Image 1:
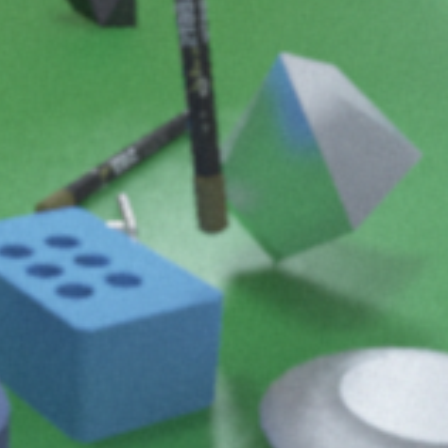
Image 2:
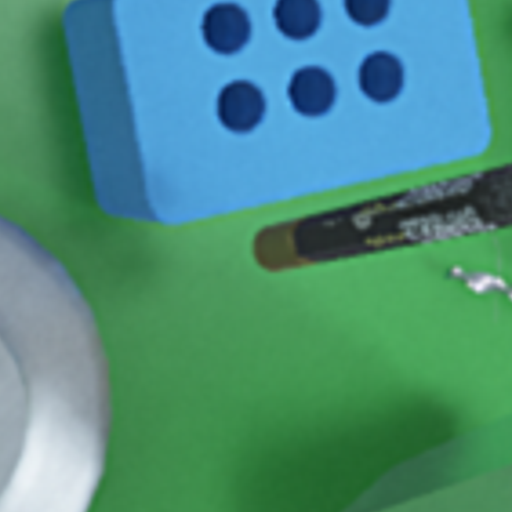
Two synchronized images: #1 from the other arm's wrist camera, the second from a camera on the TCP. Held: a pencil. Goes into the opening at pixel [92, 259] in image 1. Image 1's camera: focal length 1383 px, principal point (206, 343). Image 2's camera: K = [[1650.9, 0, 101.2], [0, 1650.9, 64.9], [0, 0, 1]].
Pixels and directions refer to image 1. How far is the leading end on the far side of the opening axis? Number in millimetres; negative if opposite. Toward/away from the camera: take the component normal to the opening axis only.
0.0

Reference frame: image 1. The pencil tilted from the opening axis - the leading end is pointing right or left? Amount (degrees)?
right, 10 deg

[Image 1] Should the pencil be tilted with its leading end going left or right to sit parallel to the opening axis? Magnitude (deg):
left, 10 deg
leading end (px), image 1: (213, 230)
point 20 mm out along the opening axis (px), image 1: (95, 180)
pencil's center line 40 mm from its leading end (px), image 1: (196, 64)
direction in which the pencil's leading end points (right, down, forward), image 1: [0.10, 0.88, 0.46]
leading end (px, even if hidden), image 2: (270, 249)
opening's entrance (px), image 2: (312, 91)
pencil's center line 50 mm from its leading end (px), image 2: (438, 211)
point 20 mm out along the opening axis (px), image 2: (368, 88)
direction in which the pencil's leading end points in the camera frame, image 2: [-0.35, 0.20, 0.92]
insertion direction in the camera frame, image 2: [-0.31, 0.04, 0.95]
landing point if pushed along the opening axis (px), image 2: (247, 245)
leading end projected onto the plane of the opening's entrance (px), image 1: (210, 266)

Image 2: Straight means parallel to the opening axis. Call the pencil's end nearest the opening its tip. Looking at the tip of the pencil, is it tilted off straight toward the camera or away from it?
Toward

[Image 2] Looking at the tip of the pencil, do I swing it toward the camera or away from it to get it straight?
Away
